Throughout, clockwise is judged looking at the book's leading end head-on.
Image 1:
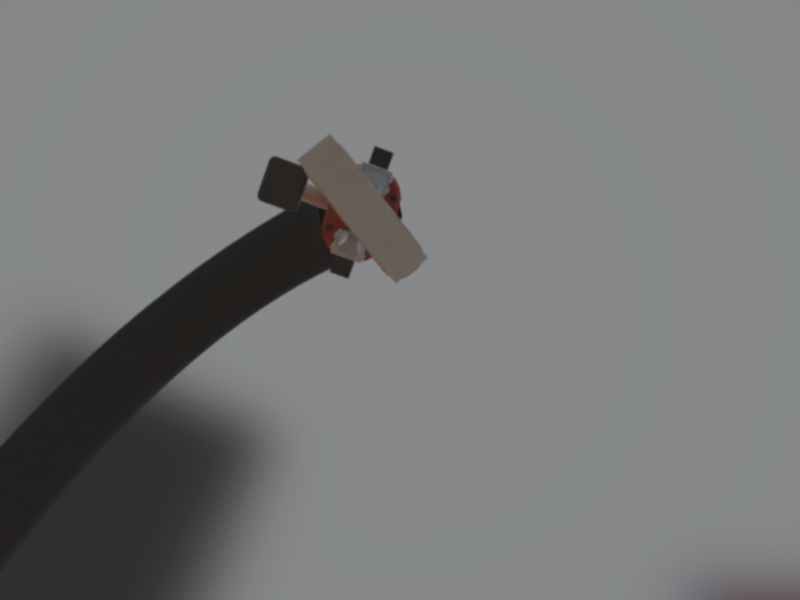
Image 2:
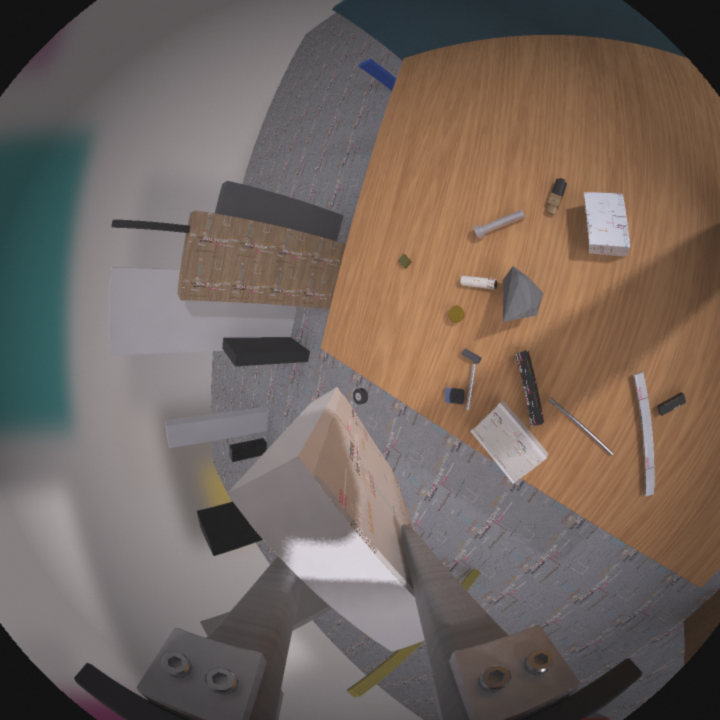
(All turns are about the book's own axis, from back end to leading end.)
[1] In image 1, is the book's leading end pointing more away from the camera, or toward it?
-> toward
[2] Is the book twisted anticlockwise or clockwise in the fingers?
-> clockwise
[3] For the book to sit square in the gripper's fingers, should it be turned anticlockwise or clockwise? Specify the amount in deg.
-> 31.5° anticlockwise
